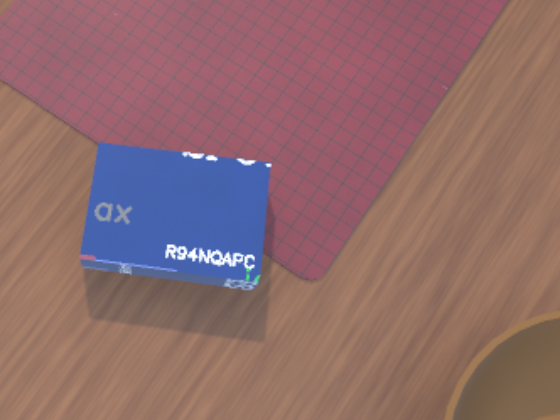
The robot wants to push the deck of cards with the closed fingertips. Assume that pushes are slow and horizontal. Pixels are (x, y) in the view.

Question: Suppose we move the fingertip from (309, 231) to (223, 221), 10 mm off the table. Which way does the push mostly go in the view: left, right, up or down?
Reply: left

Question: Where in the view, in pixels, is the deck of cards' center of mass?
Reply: (175, 216)

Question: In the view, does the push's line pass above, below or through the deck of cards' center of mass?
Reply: Through it

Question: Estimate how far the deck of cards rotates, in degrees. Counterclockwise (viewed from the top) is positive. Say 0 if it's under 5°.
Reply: 0
